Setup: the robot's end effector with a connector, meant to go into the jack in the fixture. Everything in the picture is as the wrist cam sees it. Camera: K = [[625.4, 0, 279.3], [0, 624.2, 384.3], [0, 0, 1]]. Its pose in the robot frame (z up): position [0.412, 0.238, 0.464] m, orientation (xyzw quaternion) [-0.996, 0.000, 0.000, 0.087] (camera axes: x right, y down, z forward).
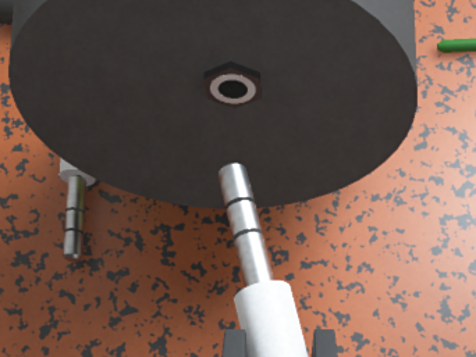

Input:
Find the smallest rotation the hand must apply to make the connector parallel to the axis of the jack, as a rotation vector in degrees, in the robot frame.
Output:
[4, 0, -13]
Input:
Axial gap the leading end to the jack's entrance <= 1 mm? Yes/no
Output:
No
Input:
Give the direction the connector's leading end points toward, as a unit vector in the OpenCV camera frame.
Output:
[-0.23, -0.94, 0.24]
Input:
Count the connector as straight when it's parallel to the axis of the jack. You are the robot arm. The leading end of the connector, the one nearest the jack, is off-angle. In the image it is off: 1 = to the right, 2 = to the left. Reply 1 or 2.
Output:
2
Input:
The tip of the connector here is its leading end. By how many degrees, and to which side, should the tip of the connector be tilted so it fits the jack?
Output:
13° to the right
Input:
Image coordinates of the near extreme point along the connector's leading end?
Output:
[231, 162]
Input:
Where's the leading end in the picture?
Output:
[231, 169]
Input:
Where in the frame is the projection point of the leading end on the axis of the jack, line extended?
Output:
[231, 165]
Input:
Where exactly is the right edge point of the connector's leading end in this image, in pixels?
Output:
[241, 167]
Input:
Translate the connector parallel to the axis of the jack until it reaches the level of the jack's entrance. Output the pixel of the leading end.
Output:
[232, 93]
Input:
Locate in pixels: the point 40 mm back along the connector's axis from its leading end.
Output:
[273, 338]
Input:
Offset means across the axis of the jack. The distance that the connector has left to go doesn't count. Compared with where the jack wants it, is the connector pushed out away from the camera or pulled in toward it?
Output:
Pushed out
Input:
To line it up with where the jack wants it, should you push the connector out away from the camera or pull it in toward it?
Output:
Pull in
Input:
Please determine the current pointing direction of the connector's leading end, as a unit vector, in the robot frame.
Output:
[-0.23, 0.97, -0.07]
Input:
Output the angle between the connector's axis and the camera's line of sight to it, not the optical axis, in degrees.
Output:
57°
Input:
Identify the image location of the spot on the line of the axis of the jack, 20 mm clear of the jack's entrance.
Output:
[231, 173]
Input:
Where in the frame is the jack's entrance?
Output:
[232, 89]
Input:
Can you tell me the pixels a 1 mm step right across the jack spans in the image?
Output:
4.6
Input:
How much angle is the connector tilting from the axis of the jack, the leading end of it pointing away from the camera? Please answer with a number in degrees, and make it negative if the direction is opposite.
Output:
6
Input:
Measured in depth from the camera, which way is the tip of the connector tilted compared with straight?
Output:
Away from the camera
